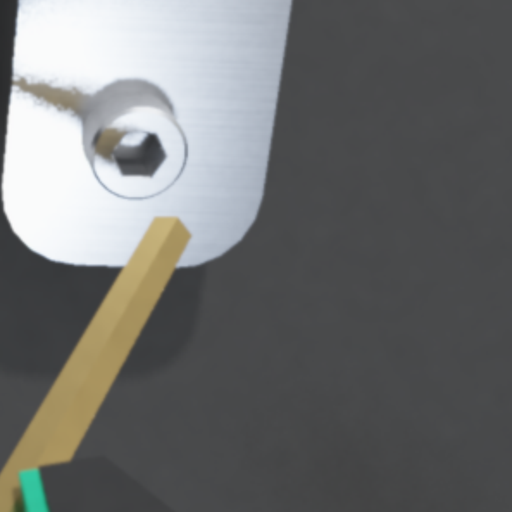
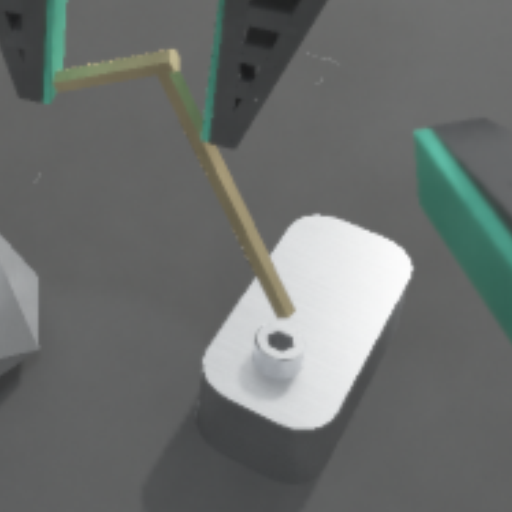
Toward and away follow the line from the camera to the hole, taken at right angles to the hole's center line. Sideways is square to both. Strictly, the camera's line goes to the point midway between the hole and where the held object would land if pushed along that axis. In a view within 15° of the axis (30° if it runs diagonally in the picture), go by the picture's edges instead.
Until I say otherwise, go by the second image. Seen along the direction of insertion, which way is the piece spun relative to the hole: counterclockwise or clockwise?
It's spun counterclockwise.
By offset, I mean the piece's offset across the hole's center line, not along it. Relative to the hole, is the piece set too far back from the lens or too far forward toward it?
Too far forward toward the lens, 3.4 mm.
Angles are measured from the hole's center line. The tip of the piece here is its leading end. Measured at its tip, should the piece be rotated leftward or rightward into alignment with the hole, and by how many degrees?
Leftward, 27°
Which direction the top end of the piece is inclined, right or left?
It is inclined to the left.
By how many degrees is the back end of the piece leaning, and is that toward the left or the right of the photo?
27°, toward the left.
